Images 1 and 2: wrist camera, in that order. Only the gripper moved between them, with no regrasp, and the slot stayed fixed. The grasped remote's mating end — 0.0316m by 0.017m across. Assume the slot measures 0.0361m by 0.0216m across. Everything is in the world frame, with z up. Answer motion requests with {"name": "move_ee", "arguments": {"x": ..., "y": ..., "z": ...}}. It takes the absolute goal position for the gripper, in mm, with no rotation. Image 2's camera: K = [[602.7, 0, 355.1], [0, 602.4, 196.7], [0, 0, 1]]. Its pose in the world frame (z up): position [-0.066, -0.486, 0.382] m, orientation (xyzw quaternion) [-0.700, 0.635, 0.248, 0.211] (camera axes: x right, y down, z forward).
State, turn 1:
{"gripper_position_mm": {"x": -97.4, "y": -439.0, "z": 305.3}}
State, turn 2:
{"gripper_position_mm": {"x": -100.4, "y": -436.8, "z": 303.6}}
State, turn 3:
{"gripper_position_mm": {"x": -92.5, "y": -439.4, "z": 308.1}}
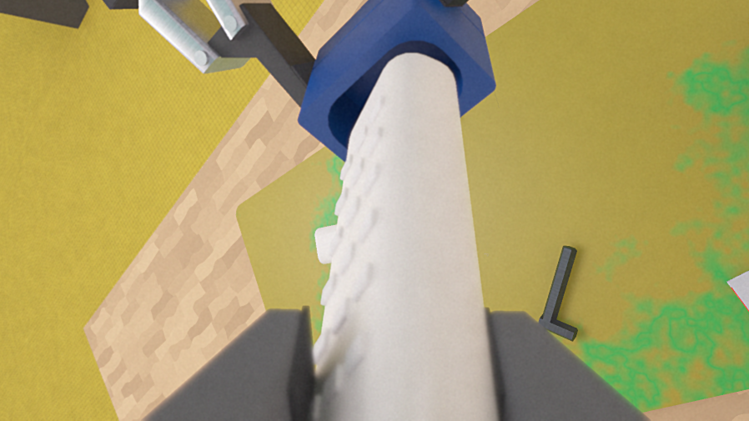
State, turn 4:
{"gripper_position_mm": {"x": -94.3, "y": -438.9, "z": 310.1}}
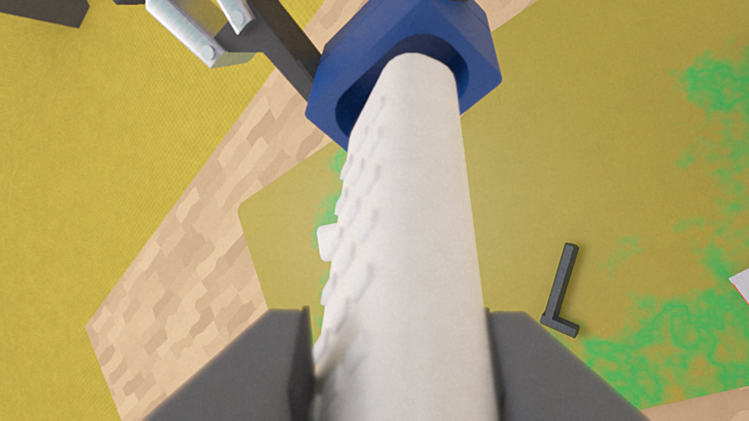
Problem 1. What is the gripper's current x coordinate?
-94.3
